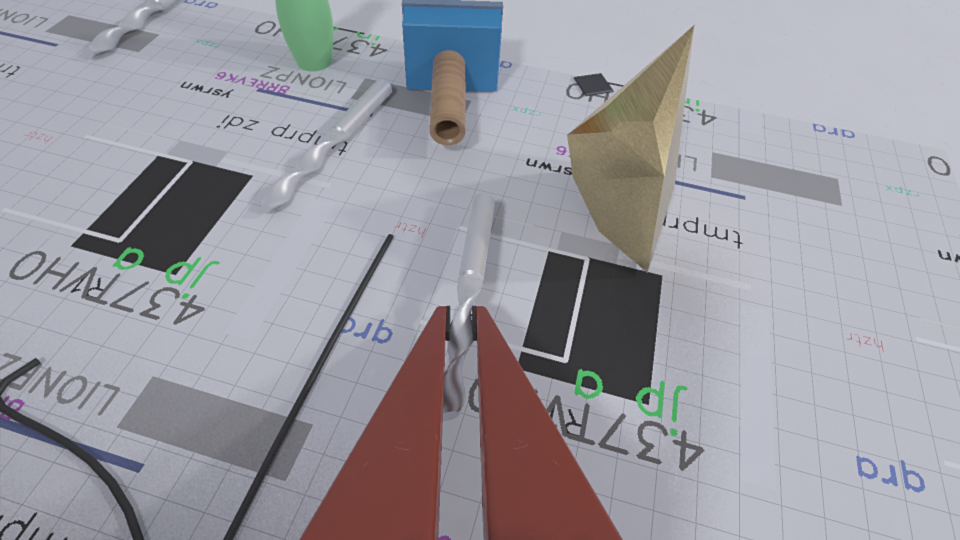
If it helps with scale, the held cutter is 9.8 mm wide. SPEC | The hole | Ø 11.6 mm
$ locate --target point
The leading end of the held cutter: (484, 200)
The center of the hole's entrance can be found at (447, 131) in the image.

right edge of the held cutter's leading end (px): (493, 200)
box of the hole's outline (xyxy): [435, 121, 459, 140]
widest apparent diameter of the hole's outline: 24 px
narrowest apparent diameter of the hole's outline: 19 px
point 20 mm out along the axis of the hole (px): (446, 159)
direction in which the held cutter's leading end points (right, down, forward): [0.11, -0.74, 0.67]
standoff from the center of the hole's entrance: 41.7 mm
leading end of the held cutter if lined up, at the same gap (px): (445, 193)
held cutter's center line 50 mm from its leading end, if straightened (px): (487, 292)
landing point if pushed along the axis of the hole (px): (482, 138)
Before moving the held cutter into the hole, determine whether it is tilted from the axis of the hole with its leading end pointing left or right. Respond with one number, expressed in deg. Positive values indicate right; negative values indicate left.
+8
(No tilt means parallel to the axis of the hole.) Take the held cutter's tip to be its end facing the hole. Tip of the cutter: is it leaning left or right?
Right.
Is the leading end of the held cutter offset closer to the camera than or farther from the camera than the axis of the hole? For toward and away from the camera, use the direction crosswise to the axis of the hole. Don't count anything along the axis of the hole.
farther
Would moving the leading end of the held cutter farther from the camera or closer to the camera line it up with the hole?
closer
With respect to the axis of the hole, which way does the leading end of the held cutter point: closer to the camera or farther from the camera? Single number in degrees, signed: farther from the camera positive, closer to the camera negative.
+4
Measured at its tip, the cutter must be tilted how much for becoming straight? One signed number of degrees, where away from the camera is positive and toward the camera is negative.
-4°
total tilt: 9 deg
